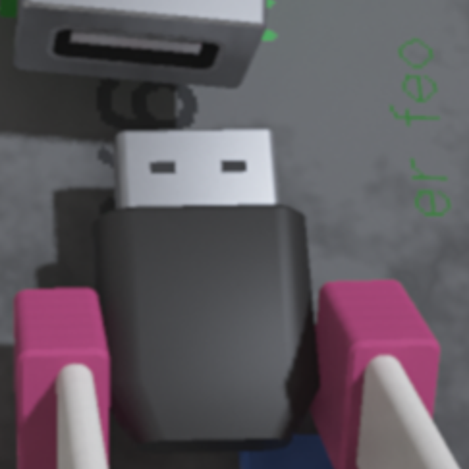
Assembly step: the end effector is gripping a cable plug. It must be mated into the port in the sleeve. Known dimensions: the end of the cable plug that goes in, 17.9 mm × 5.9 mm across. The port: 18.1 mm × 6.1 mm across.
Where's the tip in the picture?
(192, 139)
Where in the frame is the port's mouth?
(135, 49)
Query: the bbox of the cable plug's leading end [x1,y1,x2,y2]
[113, 128, 272, 151]
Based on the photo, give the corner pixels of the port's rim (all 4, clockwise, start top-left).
(56, 27), (222, 42), (211, 70), (51, 55)
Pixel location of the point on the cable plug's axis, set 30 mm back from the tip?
(209, 396)
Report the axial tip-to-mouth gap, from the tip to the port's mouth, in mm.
6.9 mm
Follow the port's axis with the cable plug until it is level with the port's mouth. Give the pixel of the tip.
(194, 86)
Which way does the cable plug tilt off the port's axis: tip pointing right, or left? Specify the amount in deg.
Left, 5°
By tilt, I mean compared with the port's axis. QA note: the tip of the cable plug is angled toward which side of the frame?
Left
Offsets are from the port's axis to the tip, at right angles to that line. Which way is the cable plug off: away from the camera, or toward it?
away
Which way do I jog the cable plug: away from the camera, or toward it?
toward
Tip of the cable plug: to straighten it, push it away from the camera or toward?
Away
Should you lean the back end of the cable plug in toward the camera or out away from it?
toward
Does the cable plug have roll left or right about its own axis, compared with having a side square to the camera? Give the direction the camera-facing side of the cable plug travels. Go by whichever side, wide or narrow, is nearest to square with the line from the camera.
Right
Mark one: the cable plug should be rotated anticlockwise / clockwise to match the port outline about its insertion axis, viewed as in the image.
clockwise
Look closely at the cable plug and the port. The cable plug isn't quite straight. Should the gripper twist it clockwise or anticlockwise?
clockwise
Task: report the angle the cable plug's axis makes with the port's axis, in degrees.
6°
